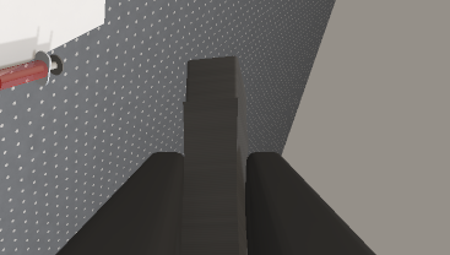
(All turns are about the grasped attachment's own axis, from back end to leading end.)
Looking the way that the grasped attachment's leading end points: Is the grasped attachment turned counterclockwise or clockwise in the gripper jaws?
Counterclockwise
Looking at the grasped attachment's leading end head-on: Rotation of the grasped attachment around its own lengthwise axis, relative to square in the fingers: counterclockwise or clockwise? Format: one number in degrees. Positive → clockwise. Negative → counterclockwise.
10
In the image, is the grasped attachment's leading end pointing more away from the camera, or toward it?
Away
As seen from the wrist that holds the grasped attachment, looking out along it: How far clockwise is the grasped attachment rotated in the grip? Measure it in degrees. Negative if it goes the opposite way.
-10
